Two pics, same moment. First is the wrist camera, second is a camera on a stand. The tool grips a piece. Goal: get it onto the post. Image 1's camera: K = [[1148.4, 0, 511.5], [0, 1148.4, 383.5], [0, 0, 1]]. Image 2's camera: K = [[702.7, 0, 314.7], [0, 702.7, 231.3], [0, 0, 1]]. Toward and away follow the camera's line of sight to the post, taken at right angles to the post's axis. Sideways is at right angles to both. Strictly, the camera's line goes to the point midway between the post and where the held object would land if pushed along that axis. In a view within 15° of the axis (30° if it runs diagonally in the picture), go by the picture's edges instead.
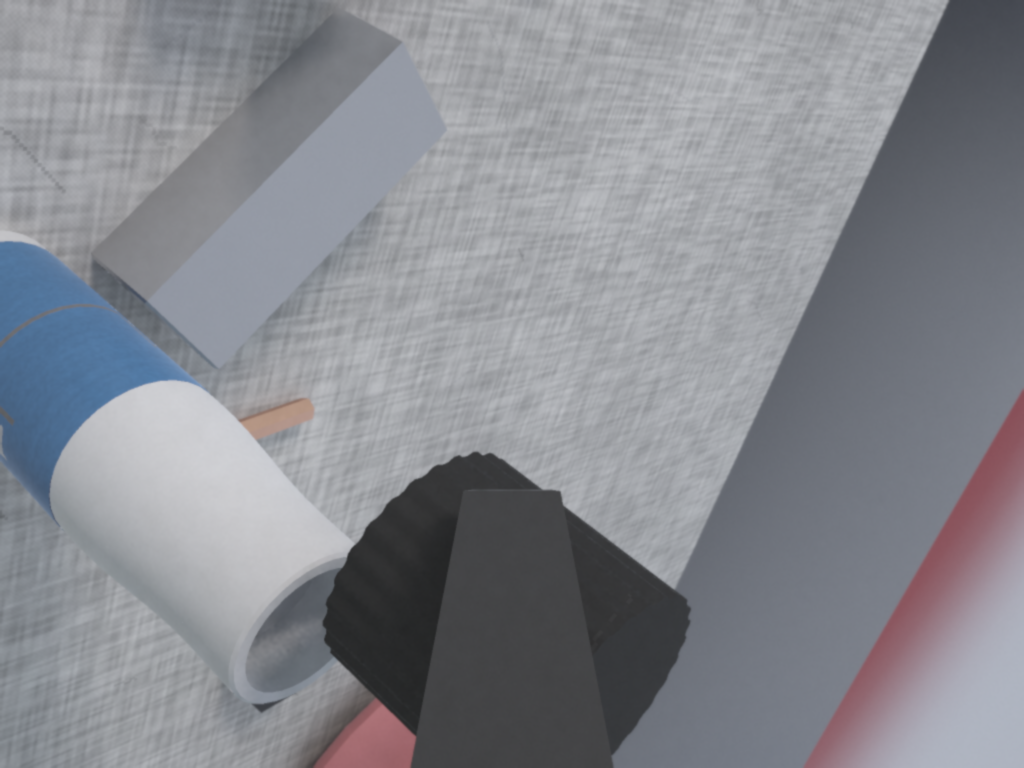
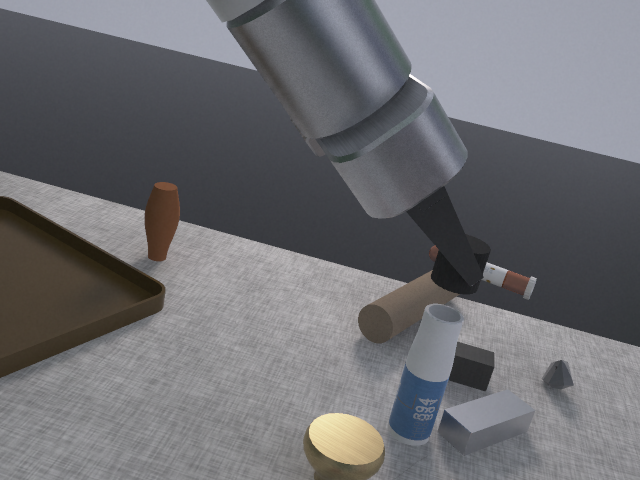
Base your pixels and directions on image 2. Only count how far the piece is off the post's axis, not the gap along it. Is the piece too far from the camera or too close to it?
Too far from the camera, by 19 mm.
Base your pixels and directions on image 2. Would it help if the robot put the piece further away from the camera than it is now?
No
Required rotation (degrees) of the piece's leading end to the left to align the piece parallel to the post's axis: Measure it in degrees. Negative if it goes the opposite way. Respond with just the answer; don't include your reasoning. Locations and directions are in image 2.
-1
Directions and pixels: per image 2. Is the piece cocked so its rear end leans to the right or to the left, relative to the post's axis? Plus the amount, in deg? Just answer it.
1° right
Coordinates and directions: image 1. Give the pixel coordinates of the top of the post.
(309, 630)
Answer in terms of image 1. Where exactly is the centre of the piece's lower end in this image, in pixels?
(423, 559)
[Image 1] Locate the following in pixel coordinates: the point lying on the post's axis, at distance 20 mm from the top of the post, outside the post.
(417, 737)
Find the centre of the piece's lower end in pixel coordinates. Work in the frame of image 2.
(453, 282)
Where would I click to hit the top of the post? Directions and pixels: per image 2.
(444, 313)
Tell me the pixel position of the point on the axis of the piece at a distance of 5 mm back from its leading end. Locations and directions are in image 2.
(456, 275)
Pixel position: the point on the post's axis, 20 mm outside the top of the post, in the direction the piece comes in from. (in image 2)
(454, 282)
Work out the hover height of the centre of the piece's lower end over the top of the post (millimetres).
12
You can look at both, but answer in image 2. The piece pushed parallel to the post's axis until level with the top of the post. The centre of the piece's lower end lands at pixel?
(448, 299)
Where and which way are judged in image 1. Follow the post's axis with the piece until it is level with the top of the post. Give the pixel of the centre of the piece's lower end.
(356, 500)
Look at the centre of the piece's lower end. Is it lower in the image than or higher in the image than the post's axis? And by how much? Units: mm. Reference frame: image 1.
15 mm higher
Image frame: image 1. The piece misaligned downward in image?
No
